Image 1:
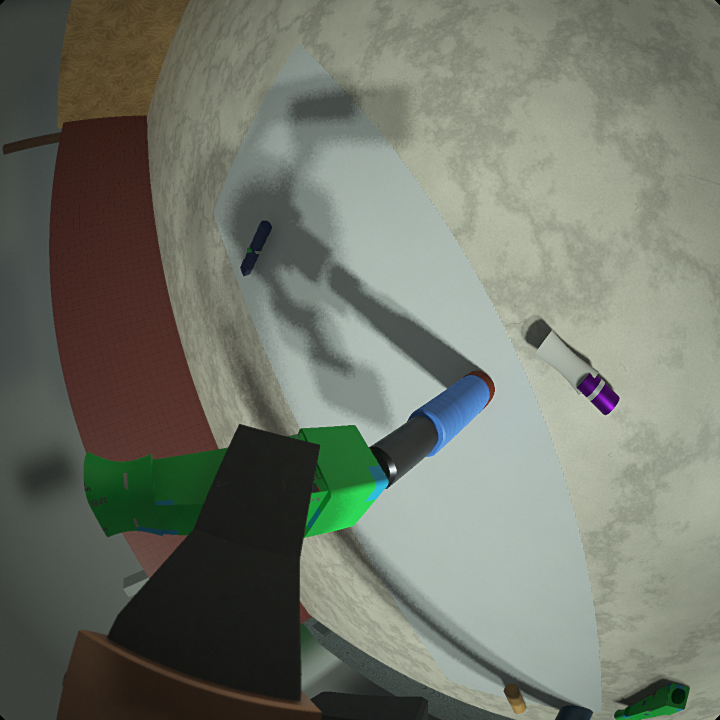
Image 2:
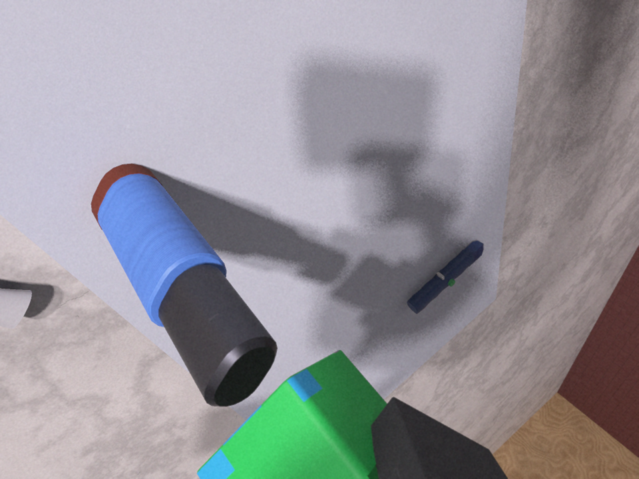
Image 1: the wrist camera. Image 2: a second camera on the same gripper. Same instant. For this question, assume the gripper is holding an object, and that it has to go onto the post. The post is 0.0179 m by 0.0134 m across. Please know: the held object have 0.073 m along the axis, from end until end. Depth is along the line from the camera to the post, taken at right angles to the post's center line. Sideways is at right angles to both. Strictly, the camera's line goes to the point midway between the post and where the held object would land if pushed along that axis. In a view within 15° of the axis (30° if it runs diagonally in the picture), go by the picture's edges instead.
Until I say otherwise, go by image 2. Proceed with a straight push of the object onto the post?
Not yet. Swing the object's back end 3° left and 20° closer to the camera, pivoting on its leading end. Move the object 1.2 mm left and 1.7 mm closer to the camera. Then guide it straight on.
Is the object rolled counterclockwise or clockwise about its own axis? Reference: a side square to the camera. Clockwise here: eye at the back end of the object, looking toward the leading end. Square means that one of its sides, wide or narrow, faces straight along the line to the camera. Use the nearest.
Counterclockwise
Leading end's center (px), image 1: [353, 477]
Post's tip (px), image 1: [375, 470]
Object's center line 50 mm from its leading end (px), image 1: [185, 497]
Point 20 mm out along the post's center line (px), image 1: [328, 503]
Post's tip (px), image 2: [245, 377]
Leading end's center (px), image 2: [273, 406]
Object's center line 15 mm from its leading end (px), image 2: [325, 476]
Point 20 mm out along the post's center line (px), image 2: [303, 464]
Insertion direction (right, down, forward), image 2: [-0.57, -0.53, 0.63]
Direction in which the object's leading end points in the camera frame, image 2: [-0.64, -0.69, 0.32]
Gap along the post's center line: 7.6 mm
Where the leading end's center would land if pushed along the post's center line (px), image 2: [253, 377]
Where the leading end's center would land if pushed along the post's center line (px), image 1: [370, 466]
